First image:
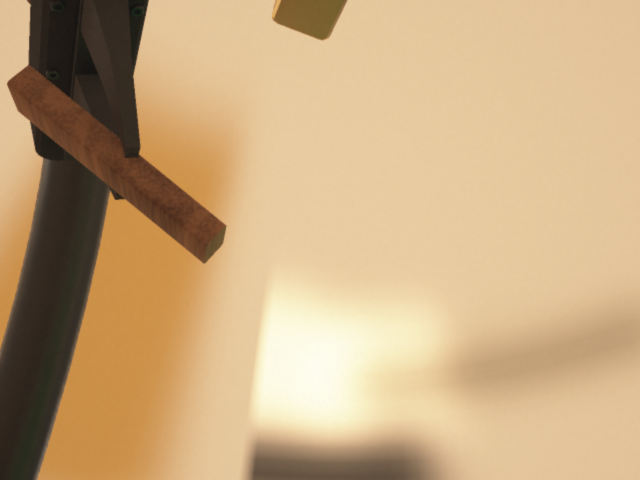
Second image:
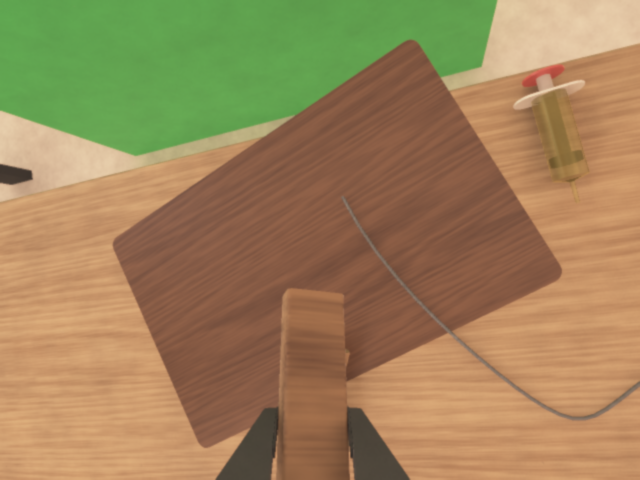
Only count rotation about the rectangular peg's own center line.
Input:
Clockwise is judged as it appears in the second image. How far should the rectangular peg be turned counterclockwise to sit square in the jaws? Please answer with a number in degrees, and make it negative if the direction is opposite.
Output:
16

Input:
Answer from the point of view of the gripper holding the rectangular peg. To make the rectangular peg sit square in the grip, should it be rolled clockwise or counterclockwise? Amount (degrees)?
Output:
Counterclockwise, 16°

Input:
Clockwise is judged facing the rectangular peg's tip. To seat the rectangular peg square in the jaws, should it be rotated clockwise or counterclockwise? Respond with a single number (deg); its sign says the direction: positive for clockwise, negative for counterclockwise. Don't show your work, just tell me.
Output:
16
